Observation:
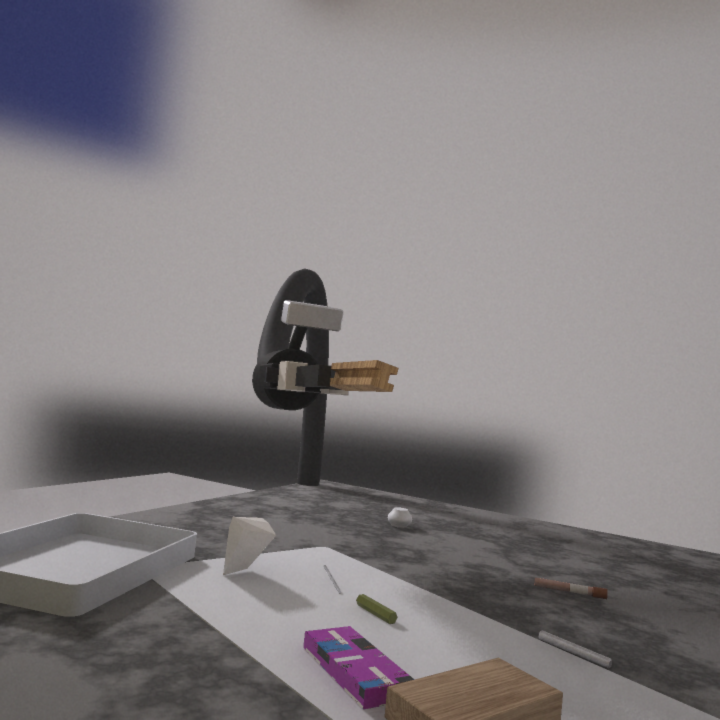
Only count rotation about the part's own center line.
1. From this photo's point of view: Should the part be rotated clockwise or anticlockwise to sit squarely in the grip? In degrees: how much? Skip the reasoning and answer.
anticlockwise, 12 deg
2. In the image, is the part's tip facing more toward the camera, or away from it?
toward
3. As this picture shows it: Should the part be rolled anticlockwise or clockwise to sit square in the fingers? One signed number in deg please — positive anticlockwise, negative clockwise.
12
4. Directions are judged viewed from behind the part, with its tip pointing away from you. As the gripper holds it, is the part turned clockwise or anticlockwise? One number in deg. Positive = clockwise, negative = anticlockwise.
-12
